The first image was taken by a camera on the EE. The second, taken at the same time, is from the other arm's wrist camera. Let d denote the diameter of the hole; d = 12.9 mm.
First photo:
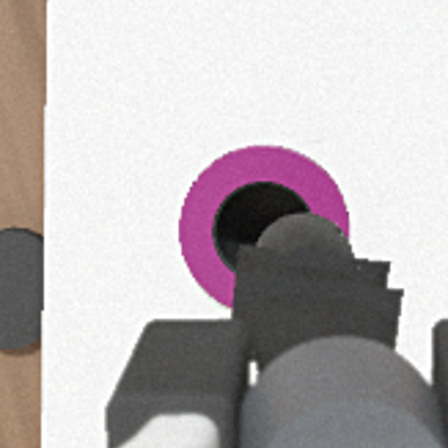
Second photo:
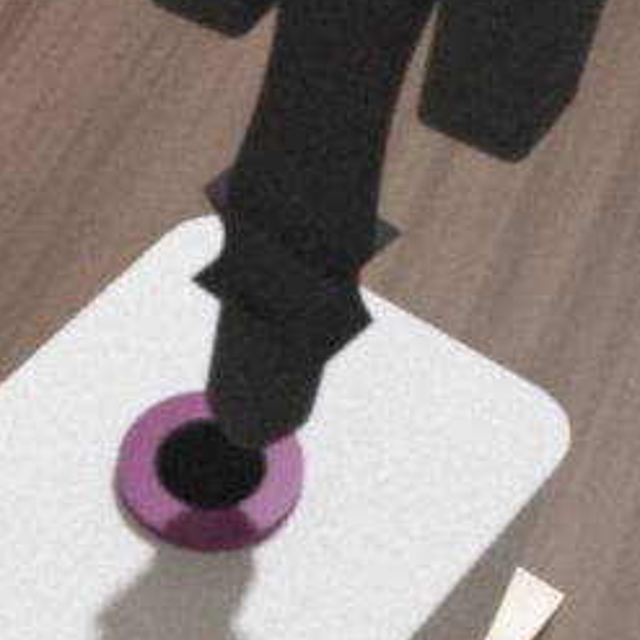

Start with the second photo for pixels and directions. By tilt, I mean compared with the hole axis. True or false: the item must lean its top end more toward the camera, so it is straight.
False

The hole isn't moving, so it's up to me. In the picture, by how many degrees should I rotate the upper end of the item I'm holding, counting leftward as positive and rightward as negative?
4°

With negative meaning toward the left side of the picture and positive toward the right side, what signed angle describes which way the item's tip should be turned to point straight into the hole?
+4°

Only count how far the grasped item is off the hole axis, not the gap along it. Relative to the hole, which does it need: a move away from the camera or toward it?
away

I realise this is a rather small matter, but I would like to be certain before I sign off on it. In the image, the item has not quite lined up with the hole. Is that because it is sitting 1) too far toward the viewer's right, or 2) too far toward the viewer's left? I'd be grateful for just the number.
1

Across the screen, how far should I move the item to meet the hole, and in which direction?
4.5 mm to the left
